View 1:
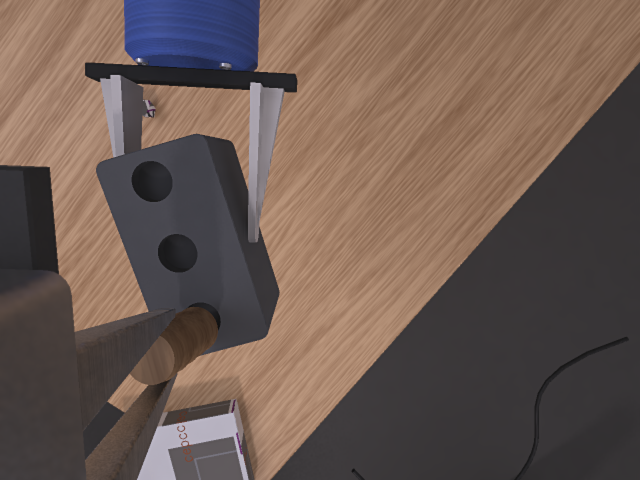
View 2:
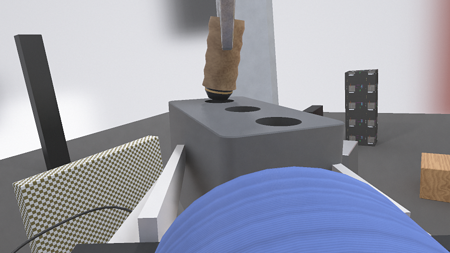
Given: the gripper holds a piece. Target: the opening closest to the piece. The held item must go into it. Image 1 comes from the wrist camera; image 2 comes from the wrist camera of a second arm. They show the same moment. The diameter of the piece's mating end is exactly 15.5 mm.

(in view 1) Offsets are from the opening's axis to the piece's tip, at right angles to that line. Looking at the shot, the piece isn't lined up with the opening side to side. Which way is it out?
Right

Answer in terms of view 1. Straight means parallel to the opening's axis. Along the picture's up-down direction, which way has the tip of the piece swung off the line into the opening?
Downward

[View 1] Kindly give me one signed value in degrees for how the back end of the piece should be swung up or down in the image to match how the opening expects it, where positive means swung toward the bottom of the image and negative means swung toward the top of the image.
+8°

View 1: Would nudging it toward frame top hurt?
No

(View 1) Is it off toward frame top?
No

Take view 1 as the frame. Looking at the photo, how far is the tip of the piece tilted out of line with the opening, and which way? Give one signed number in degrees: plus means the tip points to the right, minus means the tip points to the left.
8°

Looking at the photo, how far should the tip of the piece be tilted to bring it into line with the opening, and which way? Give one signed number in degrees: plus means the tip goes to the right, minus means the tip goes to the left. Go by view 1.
-8°
